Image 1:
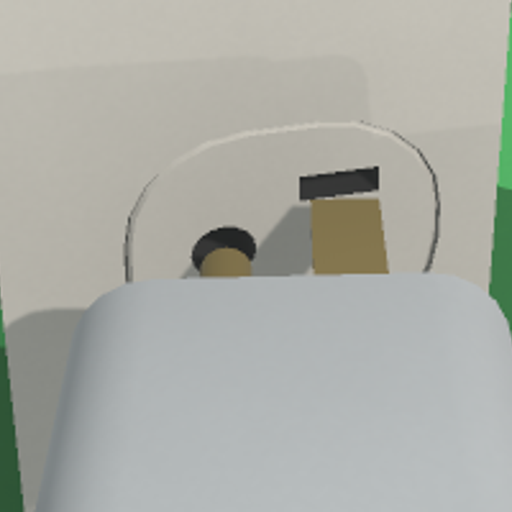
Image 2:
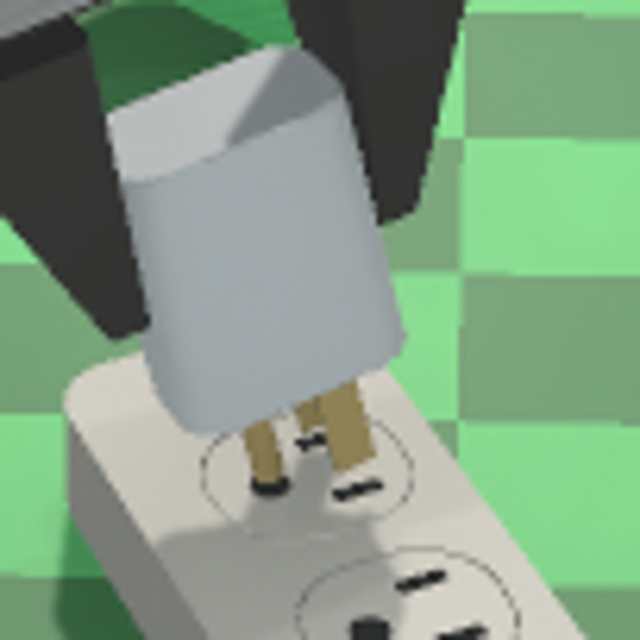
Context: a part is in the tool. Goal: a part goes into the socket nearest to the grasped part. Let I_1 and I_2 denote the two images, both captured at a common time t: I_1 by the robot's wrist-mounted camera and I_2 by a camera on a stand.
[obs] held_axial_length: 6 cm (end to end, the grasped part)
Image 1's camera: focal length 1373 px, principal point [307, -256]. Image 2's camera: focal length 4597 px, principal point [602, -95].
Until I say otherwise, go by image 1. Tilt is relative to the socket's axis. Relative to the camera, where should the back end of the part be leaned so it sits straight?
Away from the camera
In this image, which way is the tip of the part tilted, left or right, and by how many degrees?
Right, 8 degrees
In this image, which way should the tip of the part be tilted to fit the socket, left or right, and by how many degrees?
Left, 8 degrees
